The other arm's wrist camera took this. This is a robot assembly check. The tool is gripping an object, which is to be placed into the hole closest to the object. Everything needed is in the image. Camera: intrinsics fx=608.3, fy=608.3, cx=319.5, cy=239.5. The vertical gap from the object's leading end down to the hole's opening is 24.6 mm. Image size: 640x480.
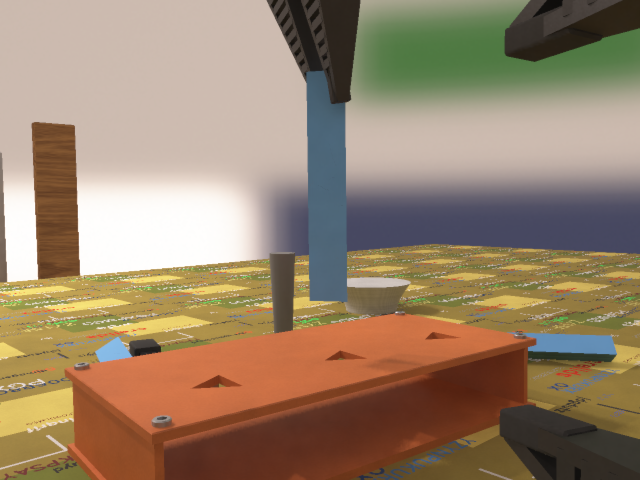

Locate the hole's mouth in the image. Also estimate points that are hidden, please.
(344, 356)

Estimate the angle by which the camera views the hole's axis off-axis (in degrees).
76

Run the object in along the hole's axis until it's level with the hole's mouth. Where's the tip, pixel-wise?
(331, 354)

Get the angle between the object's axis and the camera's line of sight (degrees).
81

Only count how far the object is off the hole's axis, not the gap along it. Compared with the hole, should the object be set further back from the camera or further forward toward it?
Further forward

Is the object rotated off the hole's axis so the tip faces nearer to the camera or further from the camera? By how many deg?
0°

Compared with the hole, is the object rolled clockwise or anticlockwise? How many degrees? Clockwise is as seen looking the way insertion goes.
22° clockwise

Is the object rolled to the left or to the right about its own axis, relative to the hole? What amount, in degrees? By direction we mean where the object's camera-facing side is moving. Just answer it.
22° left

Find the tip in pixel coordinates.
(330, 299)
